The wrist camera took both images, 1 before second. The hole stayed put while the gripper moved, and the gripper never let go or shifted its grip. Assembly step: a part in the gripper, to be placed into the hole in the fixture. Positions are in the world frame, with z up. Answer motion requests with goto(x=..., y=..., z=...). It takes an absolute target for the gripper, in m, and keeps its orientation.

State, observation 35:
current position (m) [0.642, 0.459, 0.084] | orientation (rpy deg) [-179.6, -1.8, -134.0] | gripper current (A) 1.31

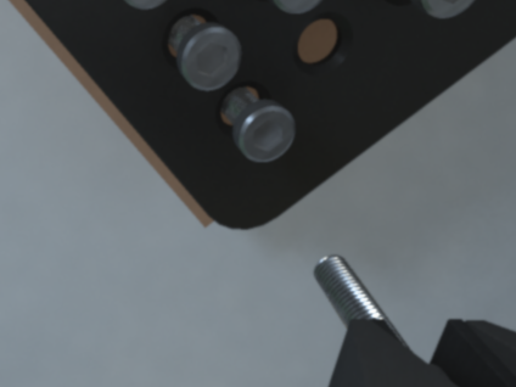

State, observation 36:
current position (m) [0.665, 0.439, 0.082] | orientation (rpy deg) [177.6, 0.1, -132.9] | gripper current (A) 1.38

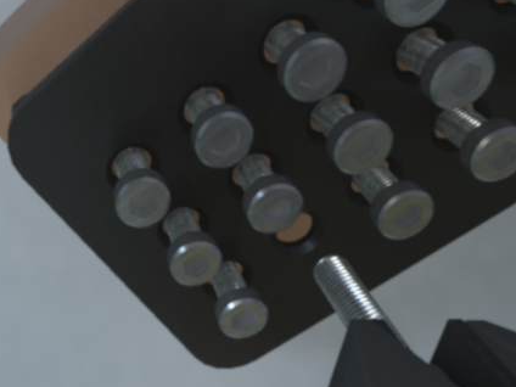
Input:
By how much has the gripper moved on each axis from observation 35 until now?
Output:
[0.023, -0.020, -0.002]
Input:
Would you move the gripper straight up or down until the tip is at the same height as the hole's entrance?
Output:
goto(x=0.665, y=0.439, z=0.068)
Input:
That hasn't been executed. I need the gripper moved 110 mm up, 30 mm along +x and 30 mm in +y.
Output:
goto(x=0.695, y=0.469, z=0.192)
